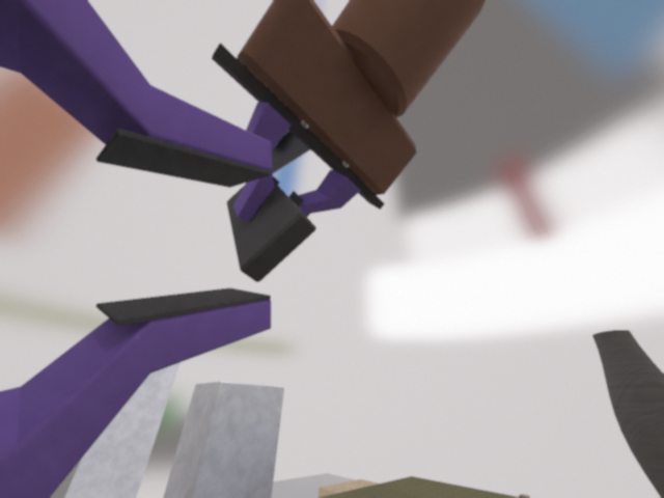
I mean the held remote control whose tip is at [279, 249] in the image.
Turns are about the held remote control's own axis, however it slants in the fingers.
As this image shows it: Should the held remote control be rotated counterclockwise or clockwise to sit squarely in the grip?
counterclockwise
